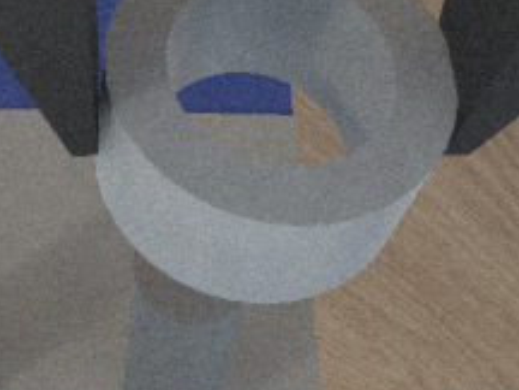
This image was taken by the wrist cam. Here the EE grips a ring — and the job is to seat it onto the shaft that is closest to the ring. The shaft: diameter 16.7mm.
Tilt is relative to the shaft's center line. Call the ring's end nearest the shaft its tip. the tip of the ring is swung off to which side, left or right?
left
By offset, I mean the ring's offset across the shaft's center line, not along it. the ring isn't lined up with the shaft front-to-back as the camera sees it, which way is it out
forward, toward the camera
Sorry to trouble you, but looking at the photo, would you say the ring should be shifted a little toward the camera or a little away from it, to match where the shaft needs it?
away
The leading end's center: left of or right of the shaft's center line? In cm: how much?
0.40 cm right
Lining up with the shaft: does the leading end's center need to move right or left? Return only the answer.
left
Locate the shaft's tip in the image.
[193, 266]
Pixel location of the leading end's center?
[248, 157]
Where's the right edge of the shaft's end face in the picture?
[253, 280]
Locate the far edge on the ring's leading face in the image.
[272, 34]
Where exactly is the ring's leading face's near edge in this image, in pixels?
[220, 299]
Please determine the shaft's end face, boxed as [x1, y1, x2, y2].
[133, 212, 253, 323]
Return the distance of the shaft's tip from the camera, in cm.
15.6 cm
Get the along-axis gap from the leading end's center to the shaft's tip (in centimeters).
3.26
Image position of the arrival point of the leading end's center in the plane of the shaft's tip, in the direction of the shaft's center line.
[220, 278]
